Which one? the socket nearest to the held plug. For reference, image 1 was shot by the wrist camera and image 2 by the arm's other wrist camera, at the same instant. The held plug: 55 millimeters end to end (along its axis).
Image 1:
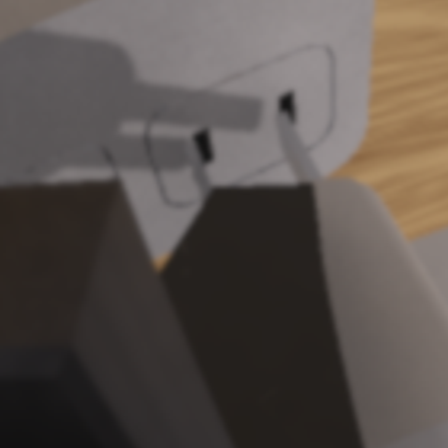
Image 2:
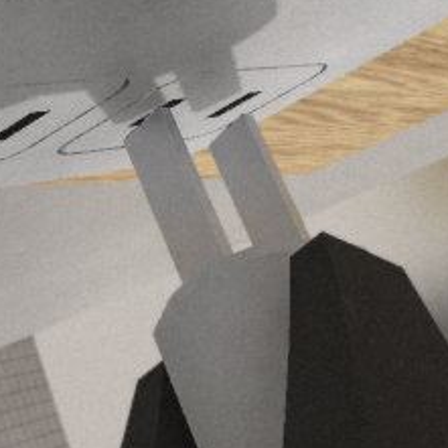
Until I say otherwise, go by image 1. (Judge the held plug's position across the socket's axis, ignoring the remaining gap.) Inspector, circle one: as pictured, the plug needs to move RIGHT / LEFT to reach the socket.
Right
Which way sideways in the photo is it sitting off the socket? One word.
left
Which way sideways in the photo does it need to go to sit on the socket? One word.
right
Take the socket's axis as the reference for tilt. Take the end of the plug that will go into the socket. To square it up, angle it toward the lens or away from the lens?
Toward the lens
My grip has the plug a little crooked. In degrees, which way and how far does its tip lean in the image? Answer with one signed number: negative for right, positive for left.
-5°
